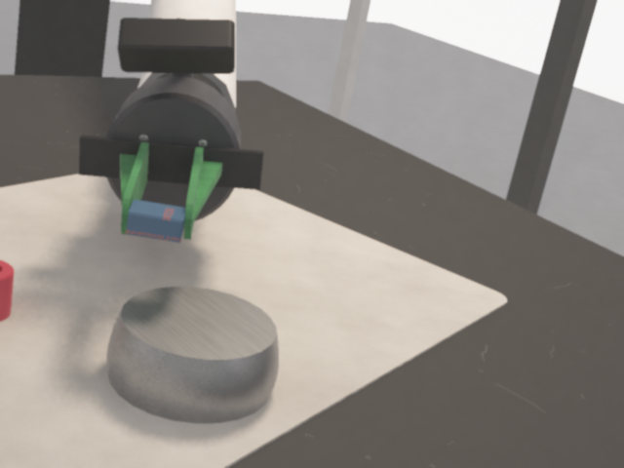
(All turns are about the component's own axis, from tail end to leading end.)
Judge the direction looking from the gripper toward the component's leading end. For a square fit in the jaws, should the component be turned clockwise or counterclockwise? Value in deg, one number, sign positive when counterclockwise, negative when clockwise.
-4
